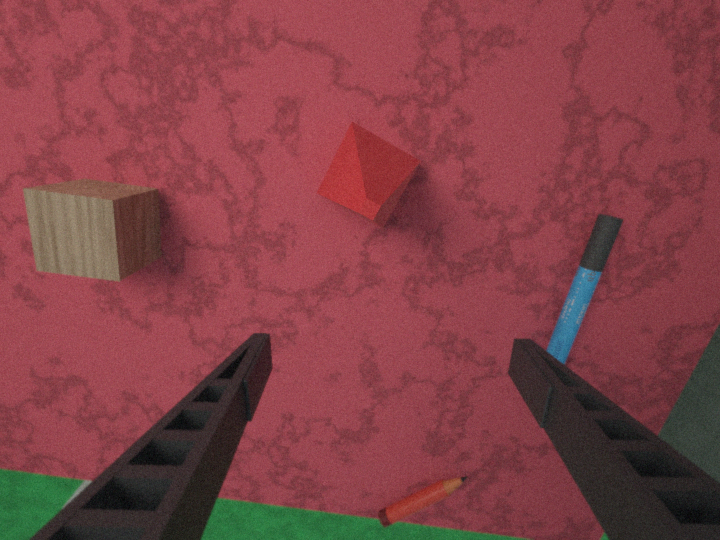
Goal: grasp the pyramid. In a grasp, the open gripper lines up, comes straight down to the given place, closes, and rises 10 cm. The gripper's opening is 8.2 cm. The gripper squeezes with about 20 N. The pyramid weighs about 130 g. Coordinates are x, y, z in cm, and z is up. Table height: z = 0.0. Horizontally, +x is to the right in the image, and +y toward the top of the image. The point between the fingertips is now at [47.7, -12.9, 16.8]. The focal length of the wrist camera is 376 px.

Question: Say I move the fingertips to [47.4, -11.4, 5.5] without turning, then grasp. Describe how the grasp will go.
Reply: A finger catches its edge, and pushes it aside.

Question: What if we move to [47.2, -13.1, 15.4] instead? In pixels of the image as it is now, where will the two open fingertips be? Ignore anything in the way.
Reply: [267, 337] and [483, 341]

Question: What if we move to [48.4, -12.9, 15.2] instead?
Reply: [299, 329] and [513, 333]

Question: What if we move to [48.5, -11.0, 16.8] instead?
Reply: [290, 302] and [541, 306]

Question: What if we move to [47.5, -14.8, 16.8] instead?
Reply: [271, 398] and [498, 403]
